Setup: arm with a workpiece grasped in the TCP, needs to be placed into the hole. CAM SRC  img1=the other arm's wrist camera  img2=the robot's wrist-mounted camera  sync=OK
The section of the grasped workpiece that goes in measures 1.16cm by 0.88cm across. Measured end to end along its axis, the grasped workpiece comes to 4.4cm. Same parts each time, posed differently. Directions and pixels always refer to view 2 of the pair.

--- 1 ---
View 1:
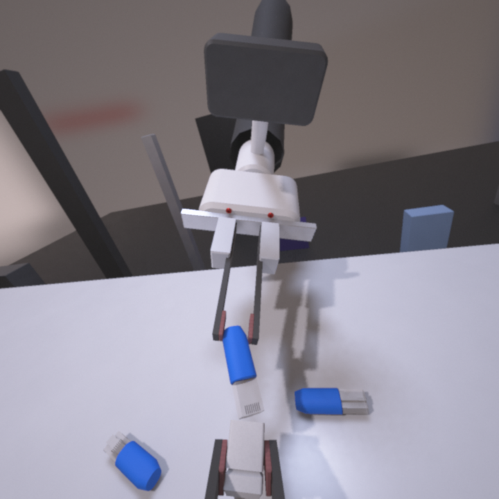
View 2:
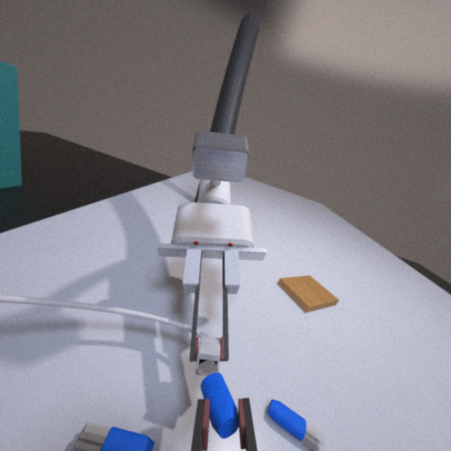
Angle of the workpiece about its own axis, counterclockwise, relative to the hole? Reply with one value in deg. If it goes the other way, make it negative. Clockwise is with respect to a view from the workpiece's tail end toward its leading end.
22
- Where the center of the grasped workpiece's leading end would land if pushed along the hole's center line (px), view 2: [205, 363]
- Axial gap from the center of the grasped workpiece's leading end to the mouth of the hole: 2.8 mm

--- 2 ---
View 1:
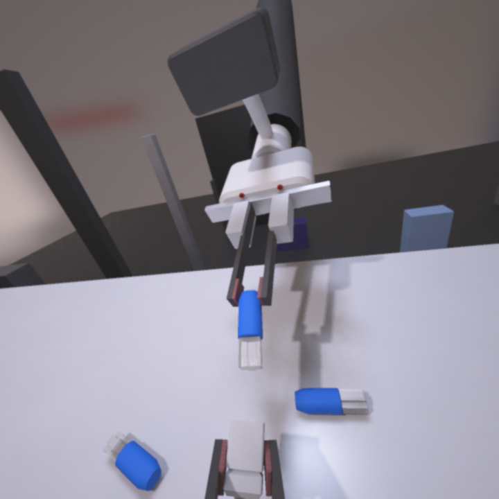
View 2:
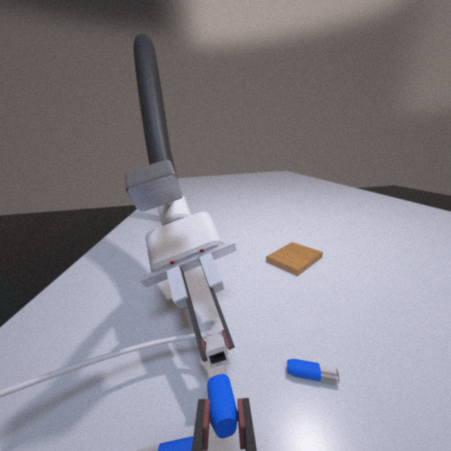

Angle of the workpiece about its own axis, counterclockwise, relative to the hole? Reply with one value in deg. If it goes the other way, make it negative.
-7

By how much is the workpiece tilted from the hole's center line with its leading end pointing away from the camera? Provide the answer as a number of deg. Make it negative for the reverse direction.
1
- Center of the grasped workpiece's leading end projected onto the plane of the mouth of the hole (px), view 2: [215, 348]
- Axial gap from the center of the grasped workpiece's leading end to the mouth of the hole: 21.8 mm

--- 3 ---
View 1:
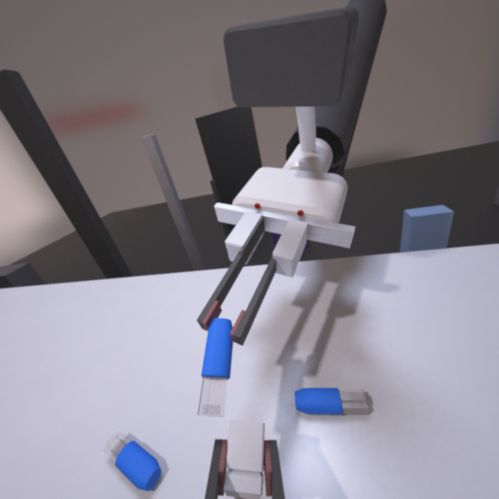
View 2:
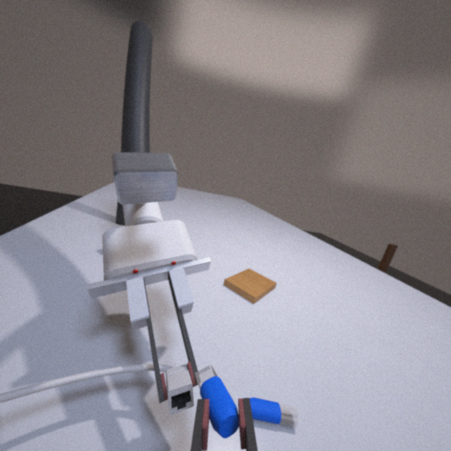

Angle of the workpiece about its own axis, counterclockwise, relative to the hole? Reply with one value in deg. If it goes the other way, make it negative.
9

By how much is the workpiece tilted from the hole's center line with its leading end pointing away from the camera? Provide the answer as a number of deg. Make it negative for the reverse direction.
1
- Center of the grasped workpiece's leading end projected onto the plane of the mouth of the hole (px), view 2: [204, 372]
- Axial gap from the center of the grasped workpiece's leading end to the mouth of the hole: 0.4 mm

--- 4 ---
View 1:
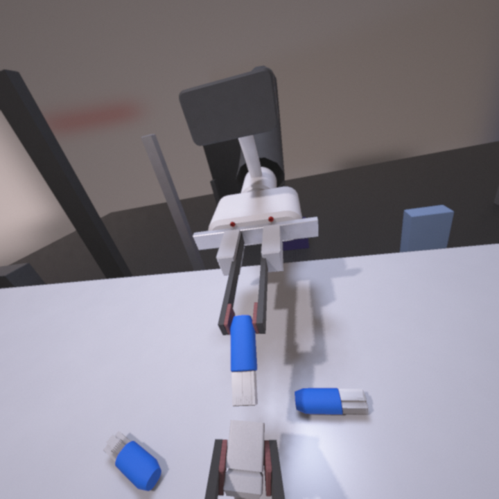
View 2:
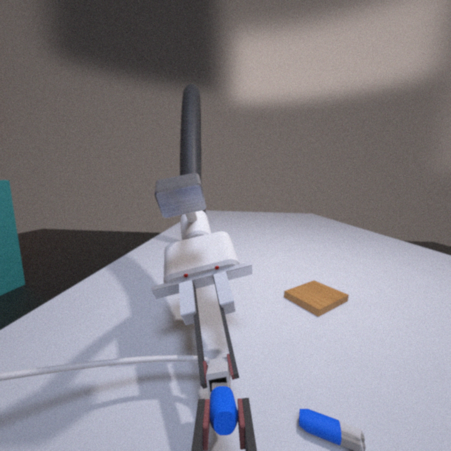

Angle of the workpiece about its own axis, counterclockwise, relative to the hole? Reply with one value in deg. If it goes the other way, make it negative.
-9

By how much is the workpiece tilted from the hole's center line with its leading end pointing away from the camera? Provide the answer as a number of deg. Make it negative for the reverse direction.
11
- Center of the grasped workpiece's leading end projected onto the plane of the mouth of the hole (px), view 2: [221, 383]
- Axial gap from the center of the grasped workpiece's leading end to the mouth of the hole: 6.5 mm

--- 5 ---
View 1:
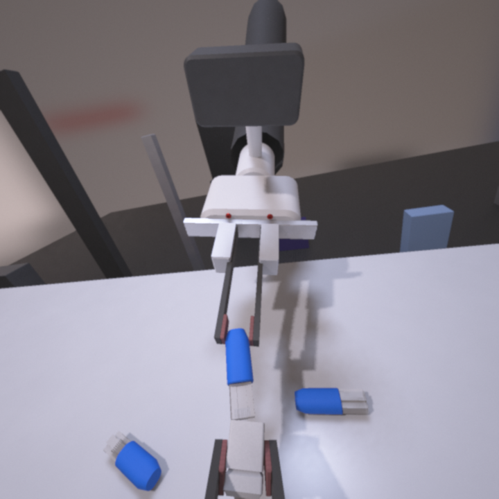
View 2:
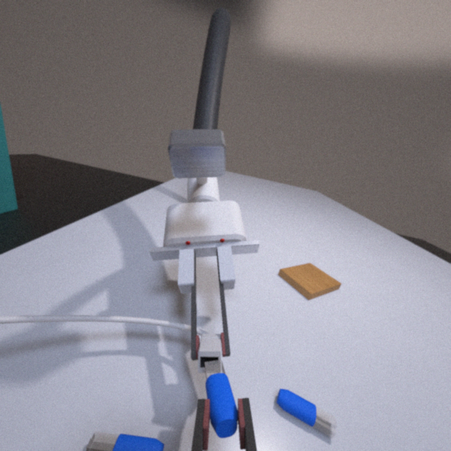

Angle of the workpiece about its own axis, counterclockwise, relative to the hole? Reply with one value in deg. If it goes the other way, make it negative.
1
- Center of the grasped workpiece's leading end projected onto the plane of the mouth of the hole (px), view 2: [213, 364]
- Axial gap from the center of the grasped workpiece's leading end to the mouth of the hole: 1.2 mm

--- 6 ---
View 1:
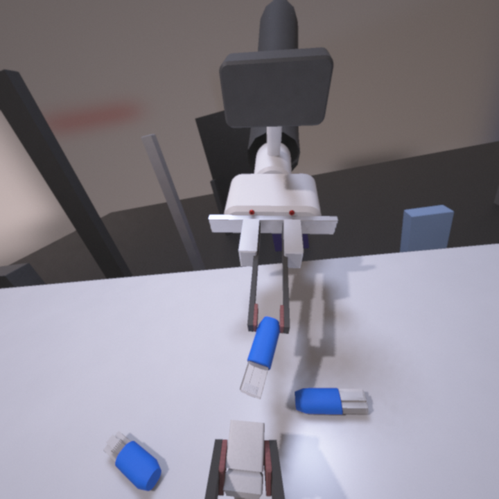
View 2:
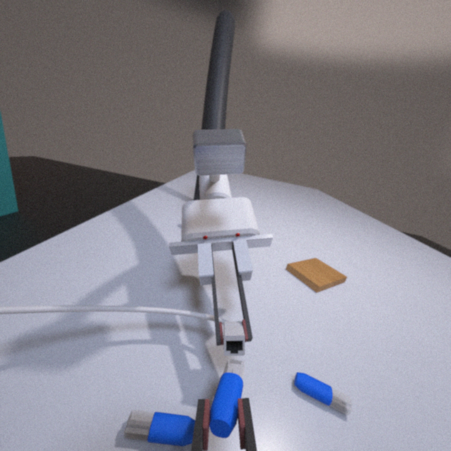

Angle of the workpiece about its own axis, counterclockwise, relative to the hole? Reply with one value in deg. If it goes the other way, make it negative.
0

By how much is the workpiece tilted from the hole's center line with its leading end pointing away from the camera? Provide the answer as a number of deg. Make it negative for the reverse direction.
0
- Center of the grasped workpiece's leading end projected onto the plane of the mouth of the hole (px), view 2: [235, 353]
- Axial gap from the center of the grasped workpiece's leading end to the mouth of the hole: 12.1 mm
